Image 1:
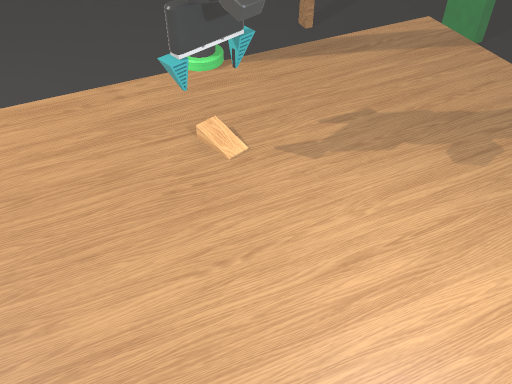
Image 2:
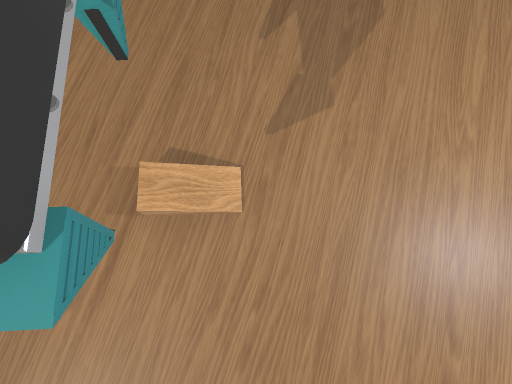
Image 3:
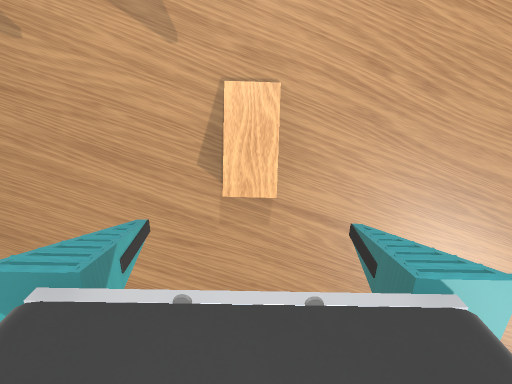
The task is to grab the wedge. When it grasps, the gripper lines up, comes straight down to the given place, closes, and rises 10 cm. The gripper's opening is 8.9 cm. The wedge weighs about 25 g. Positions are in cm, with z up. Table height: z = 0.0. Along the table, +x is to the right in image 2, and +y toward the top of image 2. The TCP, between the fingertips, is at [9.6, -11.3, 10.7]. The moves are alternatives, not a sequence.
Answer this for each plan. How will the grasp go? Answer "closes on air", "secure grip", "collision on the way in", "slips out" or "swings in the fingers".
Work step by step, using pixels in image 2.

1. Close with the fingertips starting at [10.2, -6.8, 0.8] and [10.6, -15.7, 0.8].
Open fingertips: [182, 140] and [180, 245]
Their height above the table: 0.8 cm
Way in: clear.
The fingers overlap it by 0.9 cm from their tips.
Width at the pads: 3.8 cm
Once gripped, the pads press on it head-on.
Weight: about 25 g
Center of mass: [180, 189], 0.0 cm horizontally from the middle of where it's gripped
The pads can hold that.
Answer: secure grip

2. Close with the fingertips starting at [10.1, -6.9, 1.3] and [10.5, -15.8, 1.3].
Open fingertips: [179, 139] and [176, 246]
Their height above the table: 1.3 cm
Way in: clear.
The fingers overlap it by 0.5 cm from their tips.
Width at the pads: 3.9 cm
Once gripped, the pads press on it head-on.
Weight: about 25 g
Center of mass: [180, 189], 0.1 cm horizontally from the middle of where it's gripped
The pads can hold that.
Answer: secure grip

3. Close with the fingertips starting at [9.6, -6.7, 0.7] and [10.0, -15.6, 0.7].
Open fingertips: [175, 139] and [172, 243]
Their height above the table: 0.7 cm
Way in: clear.
The fingers overlap it by 1.1 cm from their tips.
Width at the pads: 3.8 cm
Once gripped, the pads press on it head-on.
Weight: about 25 g
Center of mass: [180, 189], 0.6 cm horizontally from the middle of where it's gripped
The pads can hold that.
Answer: secure grip

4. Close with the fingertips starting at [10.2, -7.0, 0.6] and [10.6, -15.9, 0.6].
Open fingertips: [182, 143] and [180, 248]
Their height above the table: 0.6 cm
Way in: clear.
The fingers overlap it by 1.1 cm from their tips.
Width at the pads: 3.8 cm
Once gripped, the pads press on it head-on.
Weight: about 25 g
Center of mass: [180, 189], 0.0 cm horizontally from the middle of where it's gripped
The pads can hold that.
Answer: secure grip

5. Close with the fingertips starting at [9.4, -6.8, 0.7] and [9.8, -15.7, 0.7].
Open fingertips: [172, 141] and [169, 246]
Their height above the table: 0.7 cm
Way in: clear.
The fingers overlap it by 1.2 cm from their tips.
Width at the pads: 3.8 cm
Once gripped, the pads press on it head-on.
Weight: about 25 g
Center of mass: [180, 189], 0.8 cm horizontally from the middle of where it's gripped
The pads can hold that.
Answer: secure grip
